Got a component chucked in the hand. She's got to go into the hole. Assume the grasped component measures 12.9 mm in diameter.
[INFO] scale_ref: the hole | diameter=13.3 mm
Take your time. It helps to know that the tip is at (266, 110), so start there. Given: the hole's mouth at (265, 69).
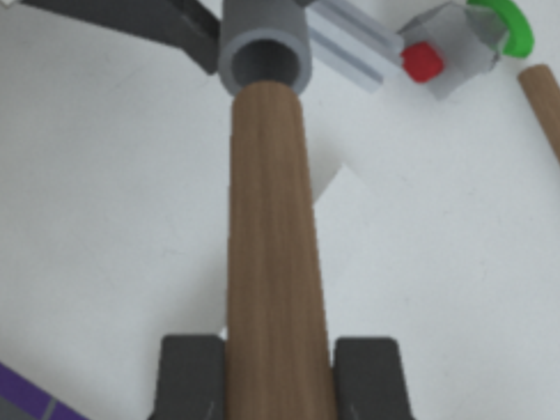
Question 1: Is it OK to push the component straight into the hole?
Yes. It's lined up and straight, so push it straight in.
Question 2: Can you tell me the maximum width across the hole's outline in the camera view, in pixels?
68
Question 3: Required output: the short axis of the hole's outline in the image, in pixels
57
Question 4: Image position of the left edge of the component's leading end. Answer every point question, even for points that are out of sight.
(230, 111)
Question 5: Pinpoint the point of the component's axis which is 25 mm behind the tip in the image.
(271, 213)
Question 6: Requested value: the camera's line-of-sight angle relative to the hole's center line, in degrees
34
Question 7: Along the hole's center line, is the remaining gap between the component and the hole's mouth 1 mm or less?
no
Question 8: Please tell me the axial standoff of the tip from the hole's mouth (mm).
13
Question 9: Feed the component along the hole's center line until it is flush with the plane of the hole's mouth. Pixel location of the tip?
(265, 69)
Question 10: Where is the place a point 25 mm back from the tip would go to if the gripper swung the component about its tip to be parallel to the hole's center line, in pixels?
(270, 213)
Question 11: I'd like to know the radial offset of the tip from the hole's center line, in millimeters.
0
